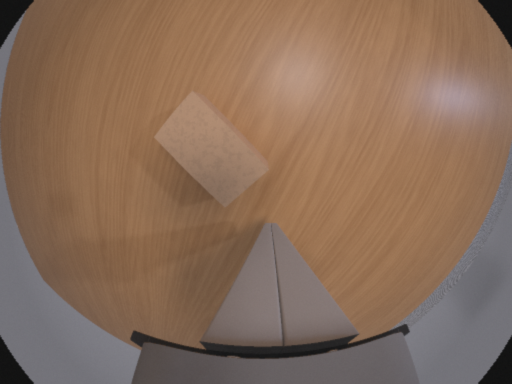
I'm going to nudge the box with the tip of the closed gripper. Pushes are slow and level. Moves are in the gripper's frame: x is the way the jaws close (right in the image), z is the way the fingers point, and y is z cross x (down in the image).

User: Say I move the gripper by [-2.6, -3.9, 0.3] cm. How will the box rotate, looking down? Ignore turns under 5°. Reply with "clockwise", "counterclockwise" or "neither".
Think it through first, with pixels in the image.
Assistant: The push goes from [270, 230] to [235, 182].
In the image, it goes mostly up.
The center of mass is at [212, 148].
The push's line passes through the center of mass.
Pushing up, through the center of mass, slides it with almost no turn.
Answer: neither
